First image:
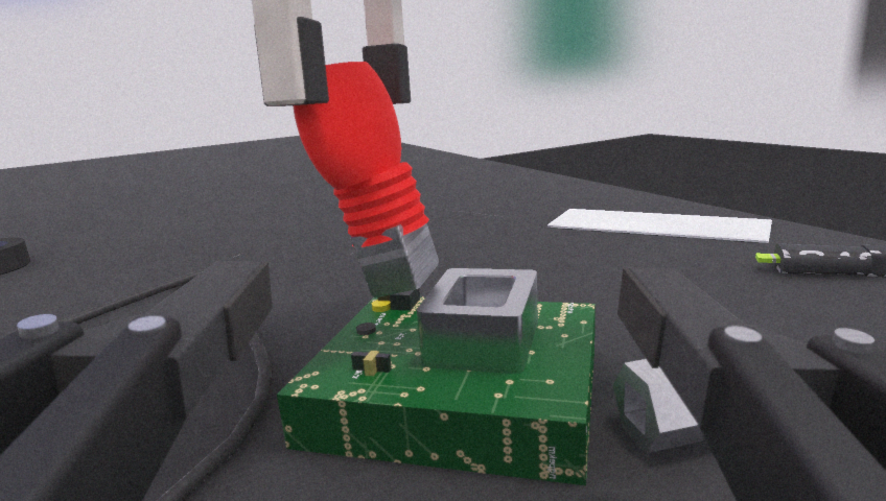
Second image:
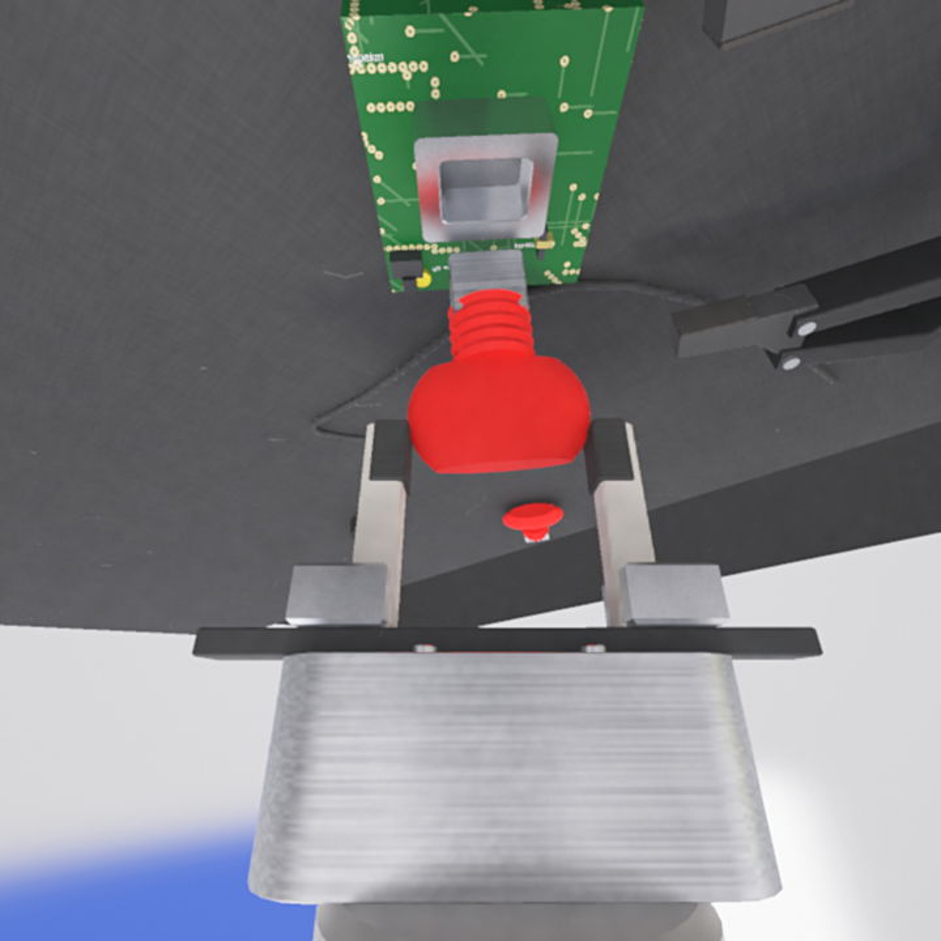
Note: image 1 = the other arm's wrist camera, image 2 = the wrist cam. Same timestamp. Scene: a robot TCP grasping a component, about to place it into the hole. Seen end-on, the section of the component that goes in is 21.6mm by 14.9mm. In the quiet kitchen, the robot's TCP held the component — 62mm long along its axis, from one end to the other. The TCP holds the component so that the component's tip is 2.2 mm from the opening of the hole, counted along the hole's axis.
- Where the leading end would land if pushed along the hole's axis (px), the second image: x=483, y=261
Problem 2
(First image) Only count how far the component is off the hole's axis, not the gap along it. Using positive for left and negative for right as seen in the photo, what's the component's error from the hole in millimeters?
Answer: +20.8 mm
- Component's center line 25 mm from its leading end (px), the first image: x=379, y=199
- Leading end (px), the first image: x=407, y=280
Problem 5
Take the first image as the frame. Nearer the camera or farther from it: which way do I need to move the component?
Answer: Nearer the camera.
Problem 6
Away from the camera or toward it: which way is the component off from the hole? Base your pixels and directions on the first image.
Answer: away
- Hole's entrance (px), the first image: x=480, y=289
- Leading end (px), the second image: x=484, y=267
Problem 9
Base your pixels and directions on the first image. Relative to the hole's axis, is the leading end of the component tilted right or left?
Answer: Right
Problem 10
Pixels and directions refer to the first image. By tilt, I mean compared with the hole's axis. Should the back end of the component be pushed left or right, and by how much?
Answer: Right, 13°
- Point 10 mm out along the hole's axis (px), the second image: x=488, y=217
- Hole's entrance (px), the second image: x=485, y=192
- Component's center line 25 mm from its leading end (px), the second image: x=491, y=342
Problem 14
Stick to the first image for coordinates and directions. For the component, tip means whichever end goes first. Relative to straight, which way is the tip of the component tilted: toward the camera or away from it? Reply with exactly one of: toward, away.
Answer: toward
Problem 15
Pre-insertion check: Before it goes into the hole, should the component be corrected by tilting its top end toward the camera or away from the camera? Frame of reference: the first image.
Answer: Its top end should be tilted 3° toward the camera.
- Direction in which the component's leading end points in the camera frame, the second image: [-0.08, -0.97, 0.22]
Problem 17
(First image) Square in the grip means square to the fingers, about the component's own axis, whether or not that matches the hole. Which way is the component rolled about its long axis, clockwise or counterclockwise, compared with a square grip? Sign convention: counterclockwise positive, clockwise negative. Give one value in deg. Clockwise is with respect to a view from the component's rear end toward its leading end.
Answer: -1
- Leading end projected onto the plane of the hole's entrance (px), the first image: x=408, y=287
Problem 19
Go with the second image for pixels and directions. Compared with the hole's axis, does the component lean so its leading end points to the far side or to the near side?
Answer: Near side
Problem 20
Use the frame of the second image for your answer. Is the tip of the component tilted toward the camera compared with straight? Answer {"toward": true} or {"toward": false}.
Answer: {"toward": true}
